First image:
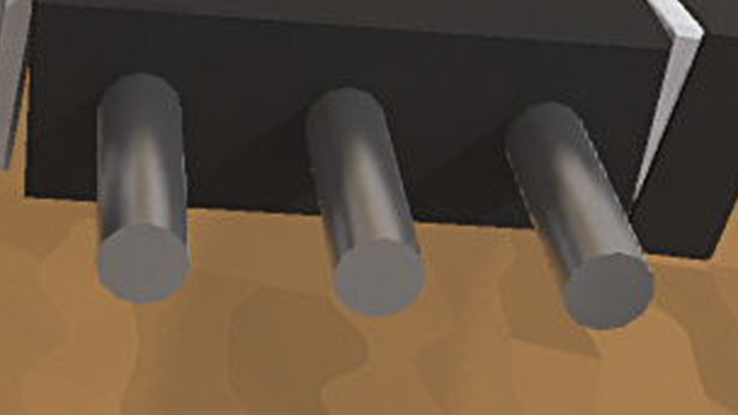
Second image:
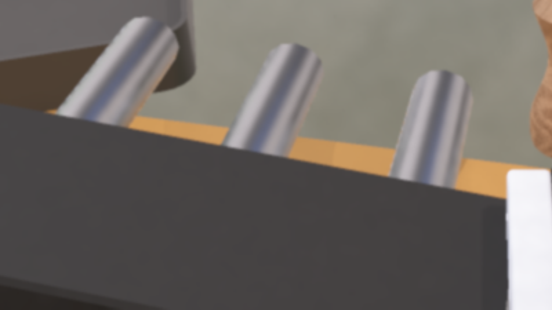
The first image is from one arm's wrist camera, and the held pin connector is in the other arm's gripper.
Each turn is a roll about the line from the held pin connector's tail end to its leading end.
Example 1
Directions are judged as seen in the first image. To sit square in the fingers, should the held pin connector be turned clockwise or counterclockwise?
clockwise
